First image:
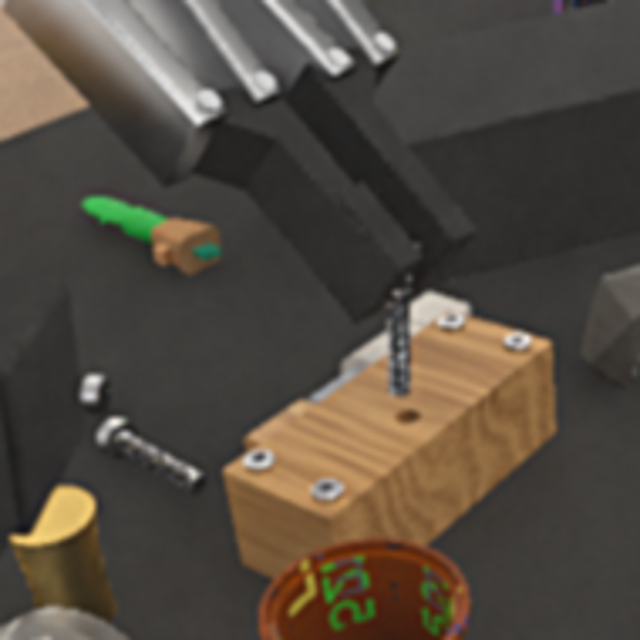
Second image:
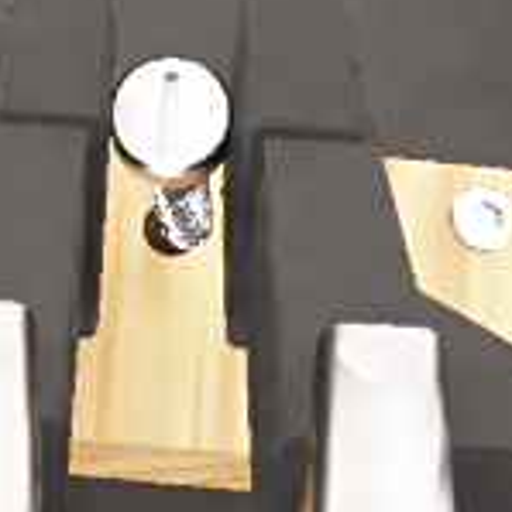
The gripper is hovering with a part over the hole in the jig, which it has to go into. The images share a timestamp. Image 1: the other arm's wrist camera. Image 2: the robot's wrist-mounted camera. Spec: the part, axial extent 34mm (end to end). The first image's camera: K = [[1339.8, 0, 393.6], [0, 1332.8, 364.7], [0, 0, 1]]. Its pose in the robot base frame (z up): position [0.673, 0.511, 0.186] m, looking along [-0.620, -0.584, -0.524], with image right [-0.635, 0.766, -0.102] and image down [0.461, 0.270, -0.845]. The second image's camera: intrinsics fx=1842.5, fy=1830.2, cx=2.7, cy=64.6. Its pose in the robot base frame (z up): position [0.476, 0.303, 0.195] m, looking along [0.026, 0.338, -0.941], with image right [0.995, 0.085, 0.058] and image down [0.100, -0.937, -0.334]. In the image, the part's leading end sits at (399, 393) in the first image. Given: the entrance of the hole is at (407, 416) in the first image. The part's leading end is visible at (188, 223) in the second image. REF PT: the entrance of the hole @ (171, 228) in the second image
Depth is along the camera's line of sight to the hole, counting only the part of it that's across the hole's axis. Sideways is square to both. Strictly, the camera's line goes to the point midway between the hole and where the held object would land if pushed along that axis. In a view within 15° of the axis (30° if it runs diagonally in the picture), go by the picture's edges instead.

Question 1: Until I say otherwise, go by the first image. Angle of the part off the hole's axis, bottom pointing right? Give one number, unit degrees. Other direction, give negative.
-6

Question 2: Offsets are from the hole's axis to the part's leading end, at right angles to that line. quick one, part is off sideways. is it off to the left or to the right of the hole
to the left

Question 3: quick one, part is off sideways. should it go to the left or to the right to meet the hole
to the right

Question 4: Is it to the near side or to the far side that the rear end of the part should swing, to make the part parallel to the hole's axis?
near side

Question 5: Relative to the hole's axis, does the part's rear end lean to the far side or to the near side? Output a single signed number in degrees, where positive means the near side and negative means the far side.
-9
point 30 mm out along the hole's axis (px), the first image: (393, 295)
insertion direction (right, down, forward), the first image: [0.10, 0.85, 0.52]
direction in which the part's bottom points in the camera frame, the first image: [0.00, 0.92, 0.38]
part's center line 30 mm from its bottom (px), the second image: (172, 129)
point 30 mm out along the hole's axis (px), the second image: (225, 135)
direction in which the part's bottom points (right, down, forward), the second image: [0.13, 0.32, 0.94]
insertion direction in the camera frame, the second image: [-0.06, 0.33, 0.94]
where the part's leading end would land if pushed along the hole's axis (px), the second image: (178, 239)
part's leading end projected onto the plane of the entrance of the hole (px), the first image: (402, 416)
